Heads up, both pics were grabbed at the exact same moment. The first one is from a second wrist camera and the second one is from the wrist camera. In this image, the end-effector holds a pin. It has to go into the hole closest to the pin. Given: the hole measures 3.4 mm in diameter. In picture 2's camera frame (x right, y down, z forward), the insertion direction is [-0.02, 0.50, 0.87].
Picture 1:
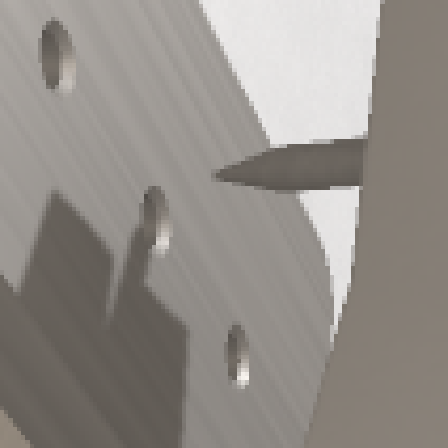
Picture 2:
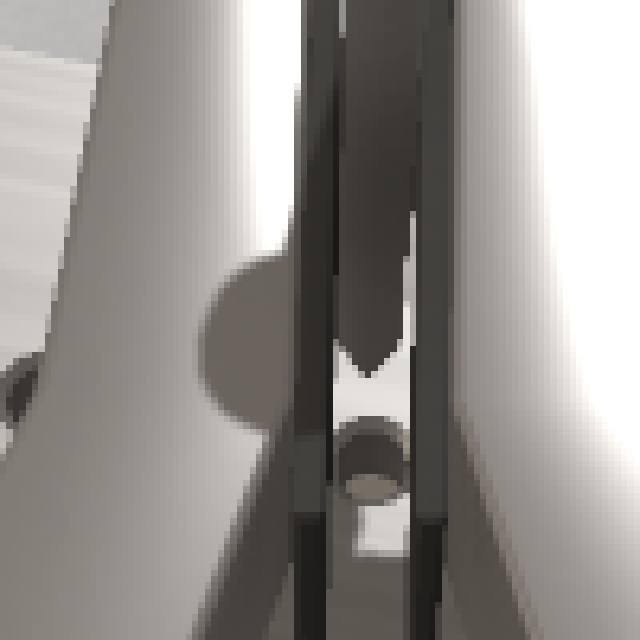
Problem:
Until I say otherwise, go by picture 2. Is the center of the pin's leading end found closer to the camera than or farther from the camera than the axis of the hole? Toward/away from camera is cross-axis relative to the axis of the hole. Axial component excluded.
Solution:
Farther
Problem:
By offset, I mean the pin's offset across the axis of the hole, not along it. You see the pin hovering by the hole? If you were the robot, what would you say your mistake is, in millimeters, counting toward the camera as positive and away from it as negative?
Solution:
-2.7 mm
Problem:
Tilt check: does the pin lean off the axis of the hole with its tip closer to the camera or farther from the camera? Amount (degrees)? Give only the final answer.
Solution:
0 degrees
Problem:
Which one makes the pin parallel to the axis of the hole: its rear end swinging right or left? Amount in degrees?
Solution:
0 degrees
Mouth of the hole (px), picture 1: (156, 221)
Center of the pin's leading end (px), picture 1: (214, 175)
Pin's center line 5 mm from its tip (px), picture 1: (290, 168)
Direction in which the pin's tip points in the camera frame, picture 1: [-0.98, 0.10, 0.20]
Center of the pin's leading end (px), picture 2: (367, 374)
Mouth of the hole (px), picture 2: (371, 460)
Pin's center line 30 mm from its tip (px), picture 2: (383, 41)
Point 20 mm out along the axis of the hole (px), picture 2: (378, 269)
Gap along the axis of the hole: 3.7 mm
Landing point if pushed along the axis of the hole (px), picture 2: (366, 407)
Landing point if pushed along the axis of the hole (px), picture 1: (159, 180)
